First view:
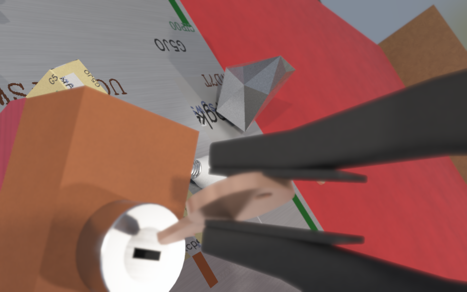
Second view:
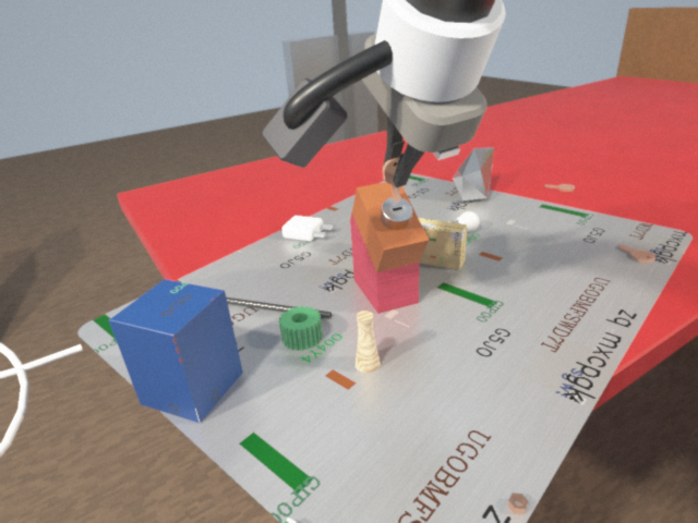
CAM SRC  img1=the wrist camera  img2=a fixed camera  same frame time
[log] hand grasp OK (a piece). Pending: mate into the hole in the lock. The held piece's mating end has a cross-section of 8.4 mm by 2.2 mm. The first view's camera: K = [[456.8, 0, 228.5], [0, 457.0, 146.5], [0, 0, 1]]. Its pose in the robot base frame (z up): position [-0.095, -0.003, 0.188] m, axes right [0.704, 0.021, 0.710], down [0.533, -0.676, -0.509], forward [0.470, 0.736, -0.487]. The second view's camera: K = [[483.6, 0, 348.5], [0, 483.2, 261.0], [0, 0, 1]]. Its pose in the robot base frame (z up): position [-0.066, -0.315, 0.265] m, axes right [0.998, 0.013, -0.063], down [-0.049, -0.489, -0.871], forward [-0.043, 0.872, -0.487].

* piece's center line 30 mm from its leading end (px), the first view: (244, 197)
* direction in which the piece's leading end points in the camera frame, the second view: [0.13, 0.78, 0.61]
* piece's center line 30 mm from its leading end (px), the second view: (394, 169)
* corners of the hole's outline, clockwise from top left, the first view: (134, 246), (161, 250), (159, 261), (131, 258)
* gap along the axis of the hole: 5.1 mm
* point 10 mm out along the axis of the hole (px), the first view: (172, 260)
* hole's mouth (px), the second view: (397, 208)
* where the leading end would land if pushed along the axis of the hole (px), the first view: (151, 238)
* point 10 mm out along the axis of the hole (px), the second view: (399, 201)

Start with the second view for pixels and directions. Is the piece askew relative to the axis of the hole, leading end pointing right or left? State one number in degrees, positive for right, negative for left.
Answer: +18.9

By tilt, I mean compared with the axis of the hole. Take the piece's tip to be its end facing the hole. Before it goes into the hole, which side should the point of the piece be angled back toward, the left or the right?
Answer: It should be angled back toward the left.

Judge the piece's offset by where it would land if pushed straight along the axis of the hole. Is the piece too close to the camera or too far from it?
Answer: Too far

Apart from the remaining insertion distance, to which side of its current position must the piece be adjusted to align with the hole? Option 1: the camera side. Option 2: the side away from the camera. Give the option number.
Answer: 1
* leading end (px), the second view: (397, 201)
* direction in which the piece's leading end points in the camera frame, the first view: [-0.65, 0.43, 0.62]

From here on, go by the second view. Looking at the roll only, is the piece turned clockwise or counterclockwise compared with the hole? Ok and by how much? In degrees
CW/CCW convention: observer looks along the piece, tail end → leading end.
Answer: counterclockwise, 7.6°

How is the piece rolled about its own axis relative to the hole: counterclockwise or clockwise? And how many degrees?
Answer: counterclockwise, 7.6°
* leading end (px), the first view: (164, 240)
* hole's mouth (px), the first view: (147, 254)
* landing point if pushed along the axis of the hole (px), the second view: (396, 205)

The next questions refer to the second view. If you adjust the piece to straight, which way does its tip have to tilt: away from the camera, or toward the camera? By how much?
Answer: Away from the camera, 15.7 degrees

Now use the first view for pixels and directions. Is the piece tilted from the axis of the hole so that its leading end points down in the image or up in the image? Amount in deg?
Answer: down, 23.0°

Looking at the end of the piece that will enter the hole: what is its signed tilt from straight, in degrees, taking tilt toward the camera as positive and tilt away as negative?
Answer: -8.3°
